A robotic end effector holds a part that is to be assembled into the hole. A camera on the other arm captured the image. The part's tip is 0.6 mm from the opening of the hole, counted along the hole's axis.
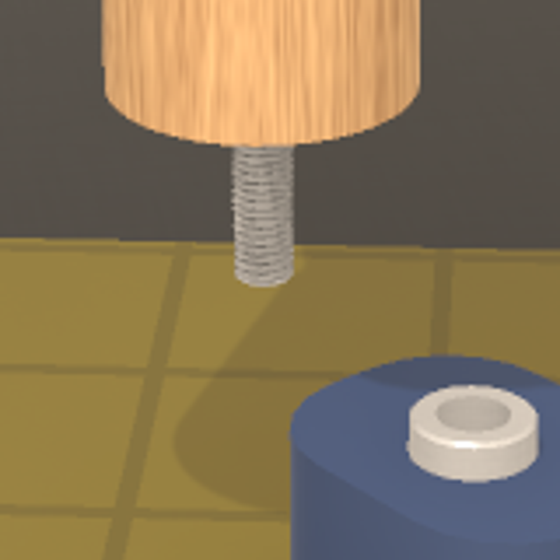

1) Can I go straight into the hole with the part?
No. Move the part 19.9 mm to the right and 27.8 mm nearer to the camera. Then slide it straight in.
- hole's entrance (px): (473, 413)
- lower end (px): (263, 274)
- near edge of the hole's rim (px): (474, 431)
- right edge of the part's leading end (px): (293, 274)
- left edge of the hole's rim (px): (435, 413)
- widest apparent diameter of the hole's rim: 75 px
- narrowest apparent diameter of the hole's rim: 36 px
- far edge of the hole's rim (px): (472, 396)
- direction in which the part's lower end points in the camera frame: [-0.01, 0.91, 0.41]
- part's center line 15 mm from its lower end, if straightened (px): (262, 134)
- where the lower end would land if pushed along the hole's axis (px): (264, 279)
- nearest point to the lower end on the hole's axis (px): (473, 408)
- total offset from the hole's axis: 34.2 mm
